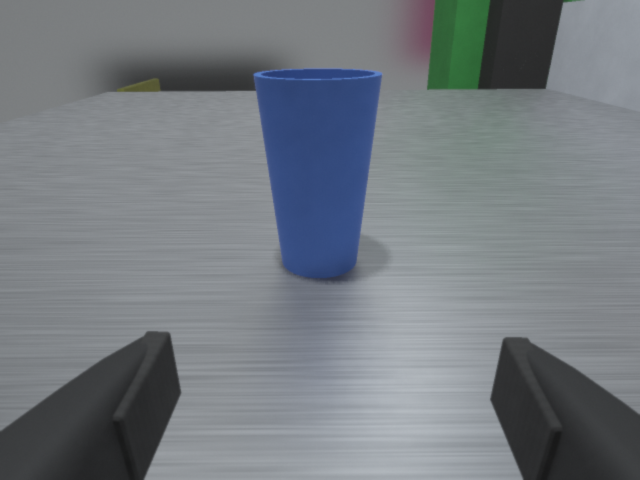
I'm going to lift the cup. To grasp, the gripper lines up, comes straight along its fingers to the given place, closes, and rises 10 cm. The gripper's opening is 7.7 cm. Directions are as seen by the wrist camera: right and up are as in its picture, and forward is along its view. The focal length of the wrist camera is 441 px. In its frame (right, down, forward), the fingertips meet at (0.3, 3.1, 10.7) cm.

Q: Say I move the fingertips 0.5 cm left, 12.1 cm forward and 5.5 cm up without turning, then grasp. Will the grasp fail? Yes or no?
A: Yes

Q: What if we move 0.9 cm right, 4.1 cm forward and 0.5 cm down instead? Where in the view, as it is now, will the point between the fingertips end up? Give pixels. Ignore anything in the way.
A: (358, 346)

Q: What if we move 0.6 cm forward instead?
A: (333, 359)

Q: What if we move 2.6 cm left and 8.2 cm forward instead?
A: (267, 311)

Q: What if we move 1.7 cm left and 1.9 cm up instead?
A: (262, 285)
